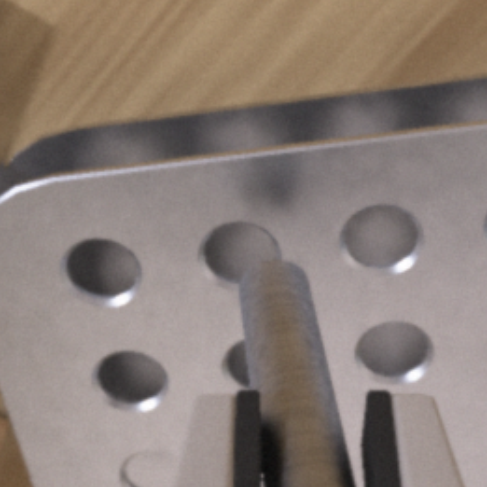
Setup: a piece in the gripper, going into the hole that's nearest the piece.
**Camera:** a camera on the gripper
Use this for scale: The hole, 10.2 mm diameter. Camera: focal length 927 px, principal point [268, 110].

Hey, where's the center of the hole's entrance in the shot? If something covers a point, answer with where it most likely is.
[239, 257]

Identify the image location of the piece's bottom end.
[273, 287]

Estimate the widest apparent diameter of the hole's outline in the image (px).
73 px

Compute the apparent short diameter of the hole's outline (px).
61 px

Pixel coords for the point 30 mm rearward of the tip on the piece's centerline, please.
[309, 483]

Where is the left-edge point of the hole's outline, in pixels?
[203, 255]

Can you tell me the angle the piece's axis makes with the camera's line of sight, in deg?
40.5°

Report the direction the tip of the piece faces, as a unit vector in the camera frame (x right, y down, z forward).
[-0.11, -0.48, 0.87]

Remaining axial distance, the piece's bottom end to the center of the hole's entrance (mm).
10.8 mm

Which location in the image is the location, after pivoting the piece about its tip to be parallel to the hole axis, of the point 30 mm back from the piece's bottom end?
[271, 471]

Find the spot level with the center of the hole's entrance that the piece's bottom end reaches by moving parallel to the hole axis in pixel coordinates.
[274, 240]

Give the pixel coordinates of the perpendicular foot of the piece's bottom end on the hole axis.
[236, 305]

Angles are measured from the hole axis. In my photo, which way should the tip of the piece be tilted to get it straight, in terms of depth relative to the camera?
Away from the camera

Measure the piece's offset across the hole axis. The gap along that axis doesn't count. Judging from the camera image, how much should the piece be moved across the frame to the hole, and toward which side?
4.7 mm toward the left

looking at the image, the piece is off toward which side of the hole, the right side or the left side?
the right side

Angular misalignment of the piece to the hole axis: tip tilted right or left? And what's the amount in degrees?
left, 7.3°

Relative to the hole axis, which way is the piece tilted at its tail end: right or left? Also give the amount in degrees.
right, 7.3°

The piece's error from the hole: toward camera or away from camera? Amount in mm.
Toward camera, 3.0 mm.

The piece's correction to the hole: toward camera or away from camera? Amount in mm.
Away from camera, 3.0 mm.
